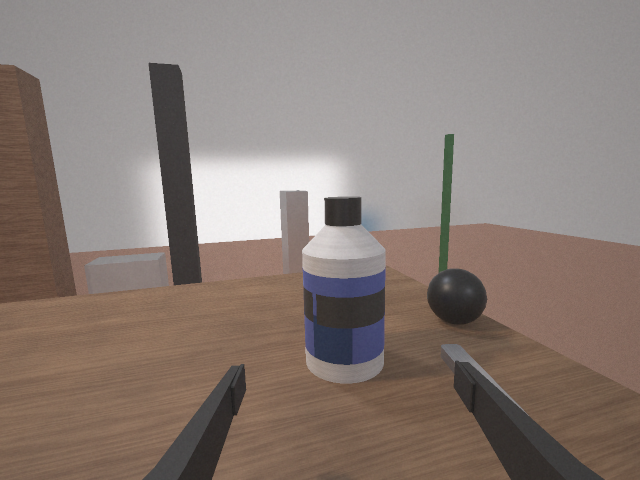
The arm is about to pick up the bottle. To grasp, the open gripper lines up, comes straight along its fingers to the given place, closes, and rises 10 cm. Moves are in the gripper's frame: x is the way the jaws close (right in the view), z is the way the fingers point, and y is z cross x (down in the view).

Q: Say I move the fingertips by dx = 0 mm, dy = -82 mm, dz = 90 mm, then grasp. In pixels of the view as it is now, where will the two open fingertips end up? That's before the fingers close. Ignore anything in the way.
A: [269, 194] and [408, 190]

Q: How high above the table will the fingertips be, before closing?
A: 137 mm

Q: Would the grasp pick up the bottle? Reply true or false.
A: false

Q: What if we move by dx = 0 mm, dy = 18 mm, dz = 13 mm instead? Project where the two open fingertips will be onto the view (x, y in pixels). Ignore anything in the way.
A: [253, 392] and [442, 390]

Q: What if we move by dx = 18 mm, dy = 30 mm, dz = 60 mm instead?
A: [296, 362] and [441, 360]

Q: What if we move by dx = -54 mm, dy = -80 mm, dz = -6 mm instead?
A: [97, 211] and [336, 205]

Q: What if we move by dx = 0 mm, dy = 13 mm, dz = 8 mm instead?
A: [251, 390] and [446, 387]
